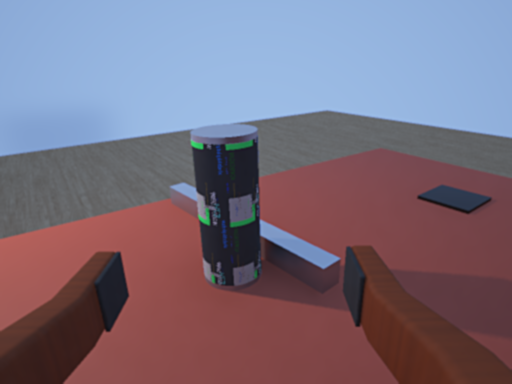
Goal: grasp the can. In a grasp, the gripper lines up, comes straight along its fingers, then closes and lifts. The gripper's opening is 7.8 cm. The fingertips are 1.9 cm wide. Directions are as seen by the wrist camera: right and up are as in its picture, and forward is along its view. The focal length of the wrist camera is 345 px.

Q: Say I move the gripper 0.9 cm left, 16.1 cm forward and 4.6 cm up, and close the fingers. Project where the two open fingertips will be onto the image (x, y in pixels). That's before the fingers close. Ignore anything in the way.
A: [187, 171] and [282, 168]

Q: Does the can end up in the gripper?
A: Yes.

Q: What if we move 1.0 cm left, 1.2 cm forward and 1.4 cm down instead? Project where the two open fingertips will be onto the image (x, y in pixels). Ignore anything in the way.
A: [111, 302] and [310, 297]
